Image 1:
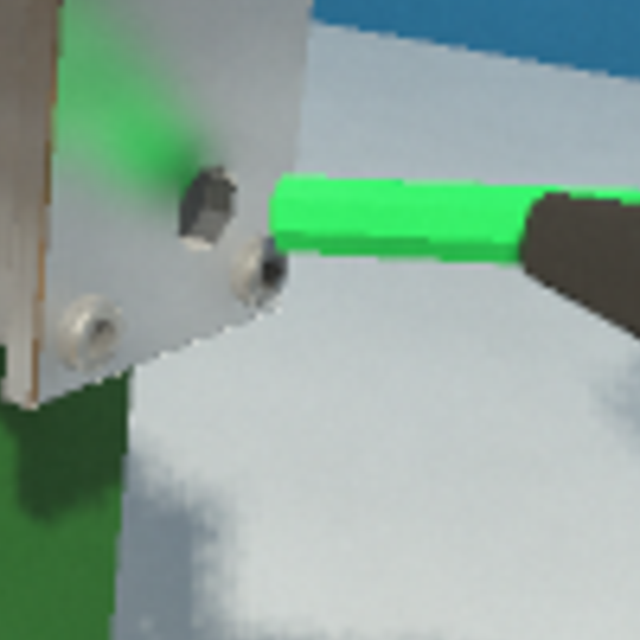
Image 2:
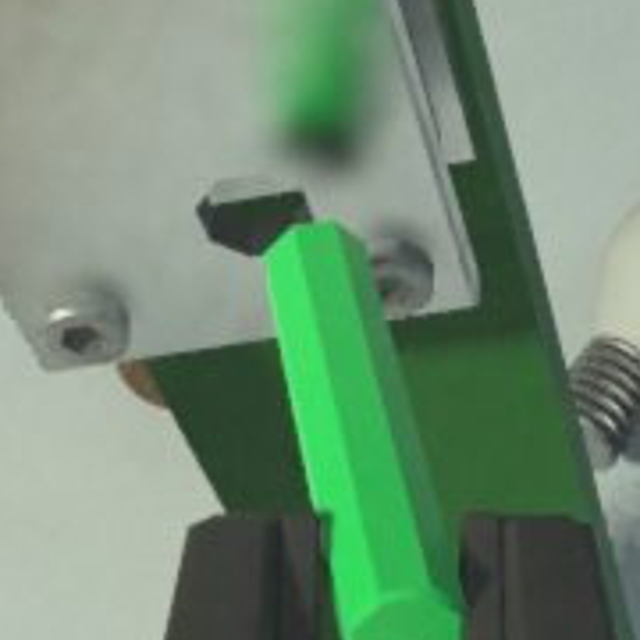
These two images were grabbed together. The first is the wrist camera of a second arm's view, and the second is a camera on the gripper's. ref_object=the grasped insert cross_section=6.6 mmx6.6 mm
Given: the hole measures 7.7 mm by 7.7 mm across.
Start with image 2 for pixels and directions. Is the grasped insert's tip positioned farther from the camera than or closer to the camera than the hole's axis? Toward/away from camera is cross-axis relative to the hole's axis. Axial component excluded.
Closer
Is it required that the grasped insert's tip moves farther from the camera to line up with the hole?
Yes
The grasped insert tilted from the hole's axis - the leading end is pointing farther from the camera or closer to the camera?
Farther
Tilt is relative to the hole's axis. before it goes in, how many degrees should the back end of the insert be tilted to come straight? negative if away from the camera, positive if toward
-14°
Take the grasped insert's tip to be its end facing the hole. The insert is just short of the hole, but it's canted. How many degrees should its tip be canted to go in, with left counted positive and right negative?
-9°
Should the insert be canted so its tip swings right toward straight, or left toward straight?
Right
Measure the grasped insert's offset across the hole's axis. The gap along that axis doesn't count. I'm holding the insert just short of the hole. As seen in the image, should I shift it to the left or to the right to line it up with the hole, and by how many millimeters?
To the left, 4.1 mm
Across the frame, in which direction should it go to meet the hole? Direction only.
left
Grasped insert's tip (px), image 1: (283, 213)
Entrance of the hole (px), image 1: (207, 208)
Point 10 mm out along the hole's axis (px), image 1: (298, 240)
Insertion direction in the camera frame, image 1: [-0.83, -0.27, 0.49]
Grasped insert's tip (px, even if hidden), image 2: (315, 261)
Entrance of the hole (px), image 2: (255, 216)
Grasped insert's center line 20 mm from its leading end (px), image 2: (362, 454)
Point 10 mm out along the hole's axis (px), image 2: (249, 329)
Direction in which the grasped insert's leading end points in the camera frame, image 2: [-0.17, -0.69, 0.70]
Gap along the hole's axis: 5.1 mm
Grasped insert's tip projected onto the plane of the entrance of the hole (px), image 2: (316, 205)
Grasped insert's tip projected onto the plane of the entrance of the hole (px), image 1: (238, 198)
